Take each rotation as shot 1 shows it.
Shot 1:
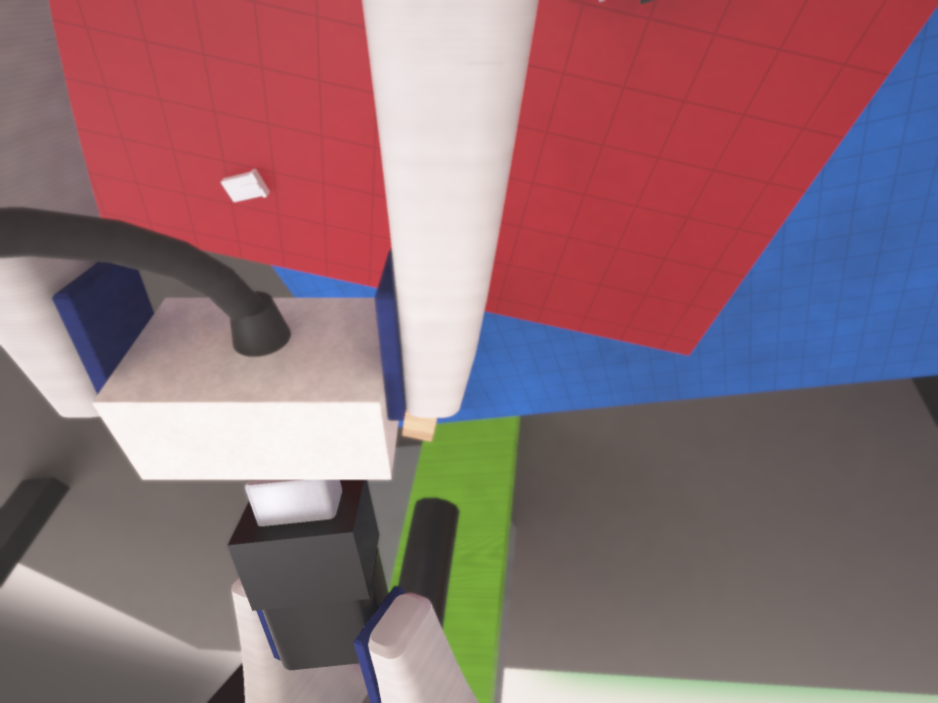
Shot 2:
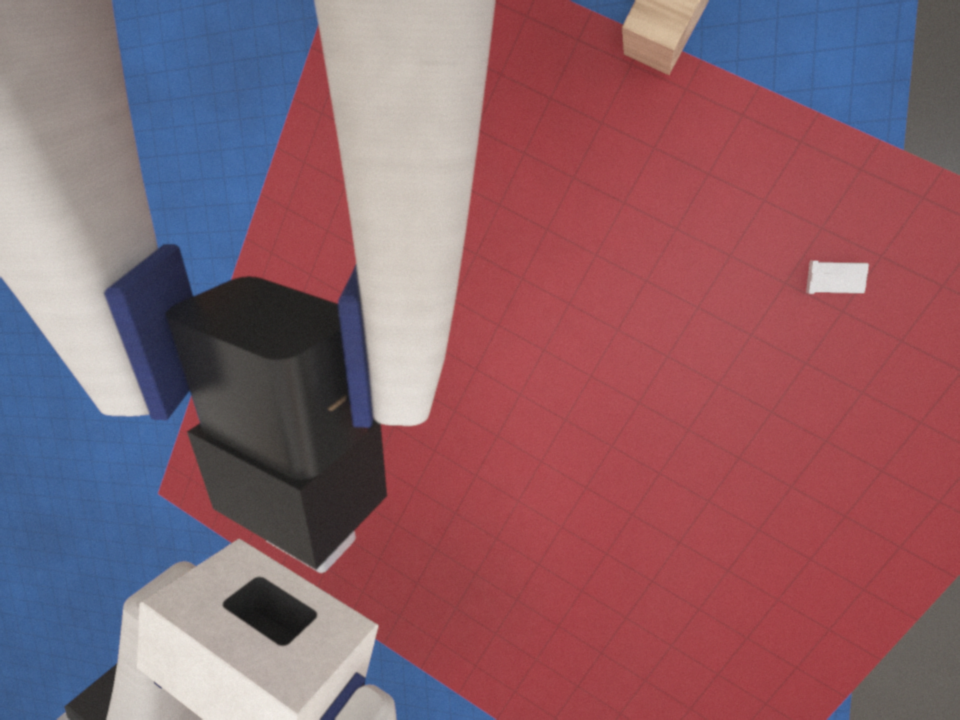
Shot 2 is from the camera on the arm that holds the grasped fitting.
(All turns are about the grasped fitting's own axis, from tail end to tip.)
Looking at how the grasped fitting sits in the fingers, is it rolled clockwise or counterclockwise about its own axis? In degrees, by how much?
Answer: counterclockwise, 29°
